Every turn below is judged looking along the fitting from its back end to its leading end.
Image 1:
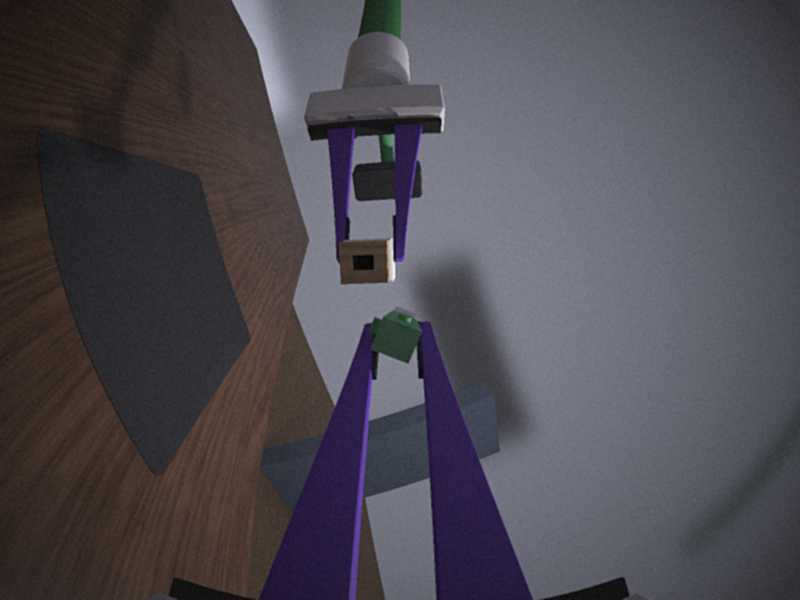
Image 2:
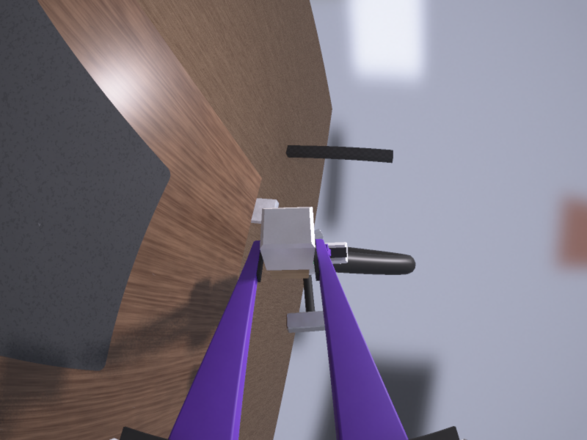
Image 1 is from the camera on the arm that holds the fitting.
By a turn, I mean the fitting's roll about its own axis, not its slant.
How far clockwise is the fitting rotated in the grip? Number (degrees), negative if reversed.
23.0
